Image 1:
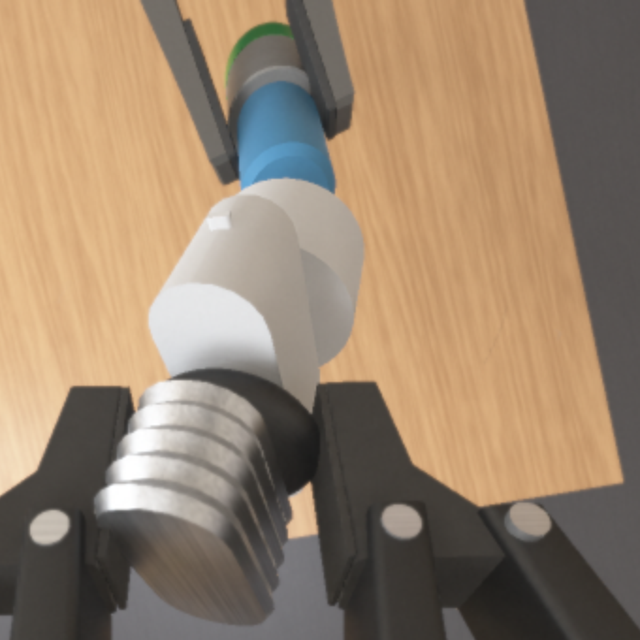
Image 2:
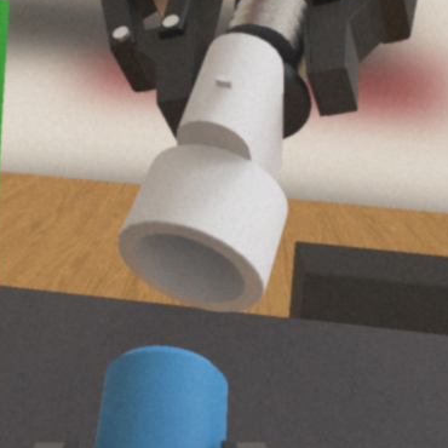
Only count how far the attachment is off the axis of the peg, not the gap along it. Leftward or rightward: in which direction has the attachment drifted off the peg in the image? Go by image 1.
Leftward

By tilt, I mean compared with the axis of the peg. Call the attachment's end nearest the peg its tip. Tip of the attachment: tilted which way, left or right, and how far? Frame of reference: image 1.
15° to the right
